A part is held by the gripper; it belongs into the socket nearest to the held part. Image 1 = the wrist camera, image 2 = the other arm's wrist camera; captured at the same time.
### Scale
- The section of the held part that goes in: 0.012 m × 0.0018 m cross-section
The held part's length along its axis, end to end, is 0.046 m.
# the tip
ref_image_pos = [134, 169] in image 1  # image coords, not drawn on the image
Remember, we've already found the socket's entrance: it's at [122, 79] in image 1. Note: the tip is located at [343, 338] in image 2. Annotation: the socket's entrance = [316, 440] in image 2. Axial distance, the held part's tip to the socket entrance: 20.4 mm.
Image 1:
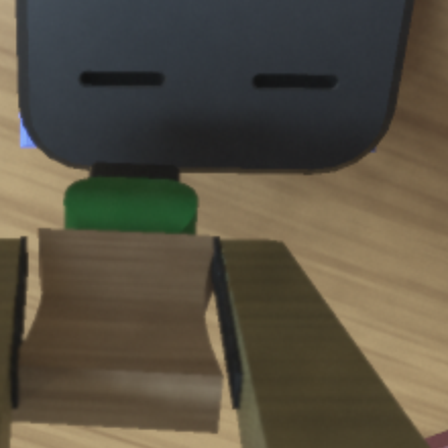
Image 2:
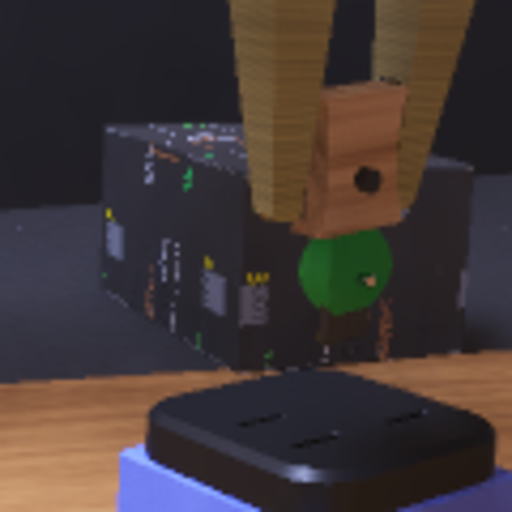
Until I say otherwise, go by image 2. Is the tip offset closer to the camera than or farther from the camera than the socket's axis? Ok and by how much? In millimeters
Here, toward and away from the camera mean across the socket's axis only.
1.6 mm closer
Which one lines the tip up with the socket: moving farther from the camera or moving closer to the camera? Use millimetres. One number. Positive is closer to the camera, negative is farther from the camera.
-1.6
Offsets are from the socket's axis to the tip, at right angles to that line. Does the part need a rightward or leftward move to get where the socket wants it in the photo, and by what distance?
Leftward, 4.0 mm
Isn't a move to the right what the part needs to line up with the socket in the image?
No
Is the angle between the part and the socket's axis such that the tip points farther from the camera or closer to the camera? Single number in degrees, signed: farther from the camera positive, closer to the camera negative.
4
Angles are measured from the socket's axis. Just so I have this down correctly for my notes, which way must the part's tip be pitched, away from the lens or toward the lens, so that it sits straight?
Toward
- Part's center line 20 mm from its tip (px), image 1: [127, 253]
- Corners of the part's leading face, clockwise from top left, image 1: [92, 161], [177, 165], [176, 176], [92, 173]
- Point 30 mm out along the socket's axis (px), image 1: [124, 176]
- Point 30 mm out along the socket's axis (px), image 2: [324, 284]
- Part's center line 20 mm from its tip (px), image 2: [347, 232]
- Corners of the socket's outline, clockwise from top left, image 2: [289, 444], [334, 433], [342, 436], [296, 447]
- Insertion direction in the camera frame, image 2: [-0.03, 0.98, 0.18]
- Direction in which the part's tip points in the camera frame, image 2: [0.00, 0.97, 0.24]
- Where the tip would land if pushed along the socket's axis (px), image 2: [337, 444]
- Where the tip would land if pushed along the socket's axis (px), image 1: [132, 105]
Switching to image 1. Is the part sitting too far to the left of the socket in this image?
No
